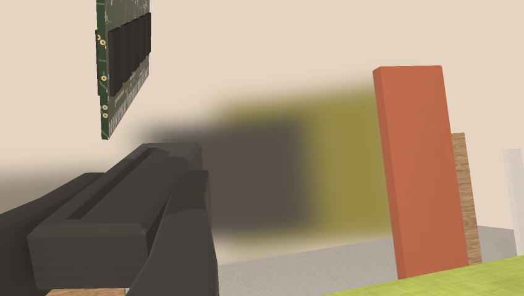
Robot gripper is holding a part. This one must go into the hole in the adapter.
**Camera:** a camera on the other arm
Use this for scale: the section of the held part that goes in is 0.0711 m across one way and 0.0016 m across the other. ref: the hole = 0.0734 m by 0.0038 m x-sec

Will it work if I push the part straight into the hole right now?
No. Swing the part's back end 5 degrees left and 10 degrees away from the camera, pivoting on its leading end. Roll it 8 degrees clockwise, as seen from its back end. Shift the part 5.1 mm left and 2.0 mm away from the camera. Then push it straight in.

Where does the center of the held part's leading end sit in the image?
x=131, y=99

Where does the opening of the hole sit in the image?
x=123, y=172

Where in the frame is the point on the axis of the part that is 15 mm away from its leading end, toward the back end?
x=131, y=51

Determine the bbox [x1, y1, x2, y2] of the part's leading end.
[103, 75, 148, 138]

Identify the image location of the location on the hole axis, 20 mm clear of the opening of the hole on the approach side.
x=116, y=113

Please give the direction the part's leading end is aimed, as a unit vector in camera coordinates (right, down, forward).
[-0.12, 0.92, 0.38]

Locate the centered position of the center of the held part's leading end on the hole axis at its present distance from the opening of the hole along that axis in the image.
x=114, y=99

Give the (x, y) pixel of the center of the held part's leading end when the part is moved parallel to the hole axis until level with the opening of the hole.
x=139, y=171
